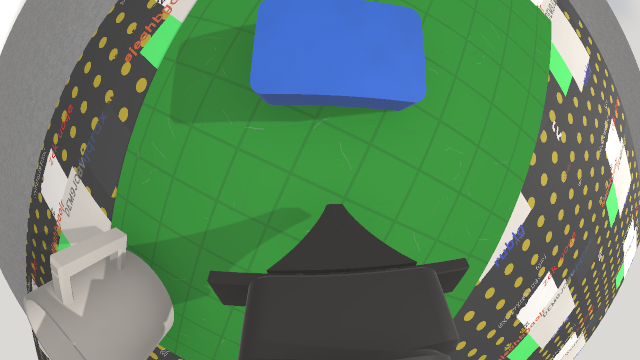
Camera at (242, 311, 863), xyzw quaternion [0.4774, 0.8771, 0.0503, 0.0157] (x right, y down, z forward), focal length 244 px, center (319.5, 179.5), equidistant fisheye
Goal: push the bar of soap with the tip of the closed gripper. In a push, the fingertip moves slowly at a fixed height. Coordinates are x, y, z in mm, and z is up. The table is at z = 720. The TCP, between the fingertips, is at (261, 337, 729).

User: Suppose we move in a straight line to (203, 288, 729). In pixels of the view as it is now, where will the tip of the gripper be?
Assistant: (317, 75)

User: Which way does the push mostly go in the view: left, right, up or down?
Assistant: up

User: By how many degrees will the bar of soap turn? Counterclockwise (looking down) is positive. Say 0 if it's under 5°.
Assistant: -11

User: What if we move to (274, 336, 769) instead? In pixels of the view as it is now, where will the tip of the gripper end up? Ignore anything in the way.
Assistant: (322, 254)
